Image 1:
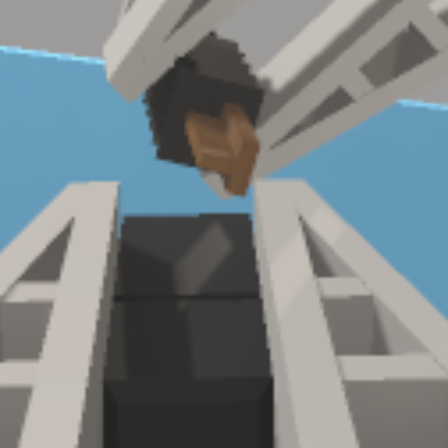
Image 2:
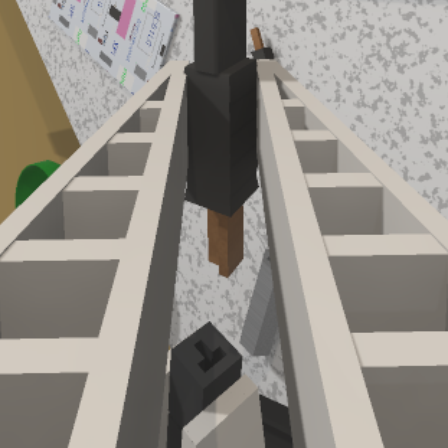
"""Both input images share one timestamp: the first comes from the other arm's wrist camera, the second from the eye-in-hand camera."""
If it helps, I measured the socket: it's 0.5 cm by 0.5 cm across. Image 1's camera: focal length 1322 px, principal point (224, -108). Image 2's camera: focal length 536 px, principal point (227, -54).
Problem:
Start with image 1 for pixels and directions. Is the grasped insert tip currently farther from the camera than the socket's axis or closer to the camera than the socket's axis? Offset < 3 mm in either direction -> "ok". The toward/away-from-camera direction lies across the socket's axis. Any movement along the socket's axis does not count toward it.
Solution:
ok
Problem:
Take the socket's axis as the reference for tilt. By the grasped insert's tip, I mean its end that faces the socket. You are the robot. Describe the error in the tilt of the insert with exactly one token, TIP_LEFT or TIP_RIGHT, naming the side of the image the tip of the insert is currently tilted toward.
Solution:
TIP_RIGHT
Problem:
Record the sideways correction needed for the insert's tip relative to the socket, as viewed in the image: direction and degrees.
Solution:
Left, 5°
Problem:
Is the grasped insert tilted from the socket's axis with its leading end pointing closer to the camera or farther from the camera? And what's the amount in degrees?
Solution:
0°
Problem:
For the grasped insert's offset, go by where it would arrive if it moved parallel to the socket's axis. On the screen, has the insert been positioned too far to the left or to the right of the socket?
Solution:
It has been positioned too far to the right.
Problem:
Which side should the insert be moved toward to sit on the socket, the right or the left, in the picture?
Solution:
left
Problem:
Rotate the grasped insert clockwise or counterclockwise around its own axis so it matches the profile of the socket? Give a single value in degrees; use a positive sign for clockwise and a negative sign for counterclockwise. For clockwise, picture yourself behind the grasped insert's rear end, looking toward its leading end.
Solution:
16
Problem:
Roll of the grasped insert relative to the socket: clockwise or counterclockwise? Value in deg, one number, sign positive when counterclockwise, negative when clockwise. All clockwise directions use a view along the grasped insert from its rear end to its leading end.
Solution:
16
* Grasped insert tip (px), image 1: (226, 165)
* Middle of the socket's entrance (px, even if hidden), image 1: (187, 275)
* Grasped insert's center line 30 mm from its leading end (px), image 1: (191, 74)
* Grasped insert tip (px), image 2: (223, 264)
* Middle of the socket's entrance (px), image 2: (206, 352)
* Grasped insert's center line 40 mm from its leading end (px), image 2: (220, 18)
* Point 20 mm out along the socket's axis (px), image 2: (212, 251)
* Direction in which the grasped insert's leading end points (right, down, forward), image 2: [0.01, 0.99, 0.13]
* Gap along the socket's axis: 20.6 mm
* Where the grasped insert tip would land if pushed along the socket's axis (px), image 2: (216, 370)
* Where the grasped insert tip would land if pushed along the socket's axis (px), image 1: (236, 263)
